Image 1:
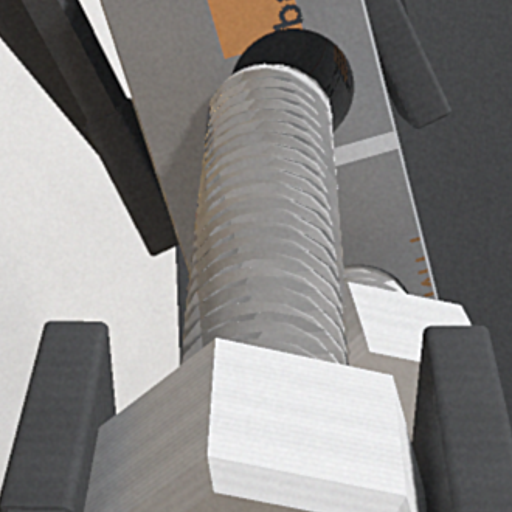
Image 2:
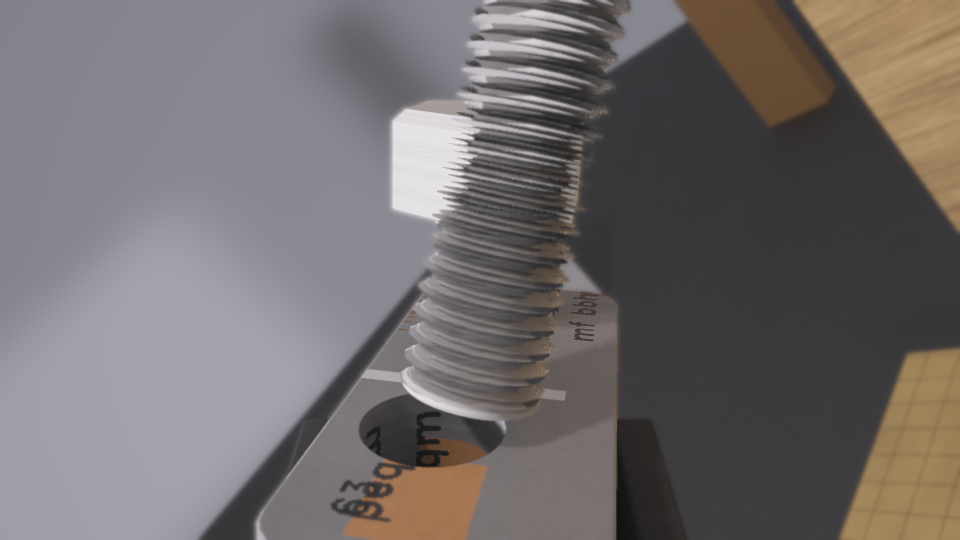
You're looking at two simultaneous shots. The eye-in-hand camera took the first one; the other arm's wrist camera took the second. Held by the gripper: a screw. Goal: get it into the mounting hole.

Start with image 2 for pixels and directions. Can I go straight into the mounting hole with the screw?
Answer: Not yet. Swing the screw's tail end 10 deg left and 9 deg to the near side, pivoting on its tip. Shift the screw 5.0 mm left and 1.0 mm to the near side. Then push it straight in.
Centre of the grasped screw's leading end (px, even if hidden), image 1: [269, 116]
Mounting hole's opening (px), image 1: [292, 89]
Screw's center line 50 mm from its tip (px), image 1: [265, 326]
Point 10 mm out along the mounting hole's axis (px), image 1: [298, 107]
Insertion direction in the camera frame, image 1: [-0.06, -0.33, 0.94]
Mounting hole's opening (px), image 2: [432, 426]
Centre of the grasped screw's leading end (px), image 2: [469, 394]
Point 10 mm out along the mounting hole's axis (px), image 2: [433, 360]
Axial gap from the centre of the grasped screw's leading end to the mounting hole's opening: 4.5 mm
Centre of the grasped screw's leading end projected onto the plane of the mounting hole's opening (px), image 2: [468, 423]
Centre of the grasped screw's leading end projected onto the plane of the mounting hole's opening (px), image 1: [267, 108]
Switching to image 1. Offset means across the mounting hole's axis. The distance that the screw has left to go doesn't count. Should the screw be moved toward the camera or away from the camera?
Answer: toward the camera
